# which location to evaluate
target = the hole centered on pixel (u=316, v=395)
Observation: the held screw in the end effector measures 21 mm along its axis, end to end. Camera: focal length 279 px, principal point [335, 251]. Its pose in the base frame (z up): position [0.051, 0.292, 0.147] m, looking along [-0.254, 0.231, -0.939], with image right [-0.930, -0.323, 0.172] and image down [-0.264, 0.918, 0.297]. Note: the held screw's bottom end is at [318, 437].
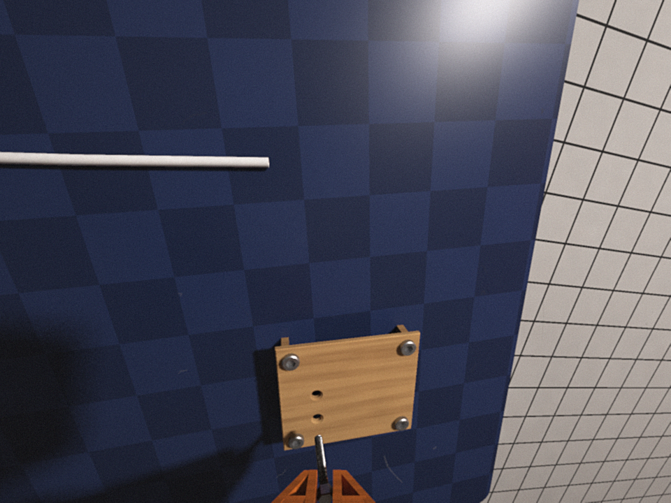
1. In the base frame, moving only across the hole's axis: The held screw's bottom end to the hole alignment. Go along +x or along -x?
+x
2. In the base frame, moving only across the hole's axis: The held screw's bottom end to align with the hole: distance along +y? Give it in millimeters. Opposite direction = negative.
-7.9
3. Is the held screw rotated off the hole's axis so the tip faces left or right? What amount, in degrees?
0 degrees
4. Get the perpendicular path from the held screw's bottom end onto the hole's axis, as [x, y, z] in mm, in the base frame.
[1.9, -7.9, 0.0]
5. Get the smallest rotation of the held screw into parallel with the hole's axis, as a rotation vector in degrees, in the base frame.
[0, 0, 0]
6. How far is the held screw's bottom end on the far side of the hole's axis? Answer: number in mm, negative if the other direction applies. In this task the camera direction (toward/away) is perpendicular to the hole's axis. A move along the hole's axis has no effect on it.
8.0
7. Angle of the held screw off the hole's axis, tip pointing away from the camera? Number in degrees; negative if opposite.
0
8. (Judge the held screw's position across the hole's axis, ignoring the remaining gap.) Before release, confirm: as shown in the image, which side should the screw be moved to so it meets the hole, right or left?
Right
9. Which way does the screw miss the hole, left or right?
left
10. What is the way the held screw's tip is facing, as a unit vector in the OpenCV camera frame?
[-0.17, -0.29, 0.94]
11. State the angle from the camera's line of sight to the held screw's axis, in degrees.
51
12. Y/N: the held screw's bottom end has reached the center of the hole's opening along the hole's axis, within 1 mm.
no
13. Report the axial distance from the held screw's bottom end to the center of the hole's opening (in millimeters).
11.7
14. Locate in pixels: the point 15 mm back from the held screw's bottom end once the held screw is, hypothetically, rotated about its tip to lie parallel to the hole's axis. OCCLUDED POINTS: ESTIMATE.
[323, 480]
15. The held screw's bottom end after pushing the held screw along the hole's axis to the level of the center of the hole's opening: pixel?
[314, 411]
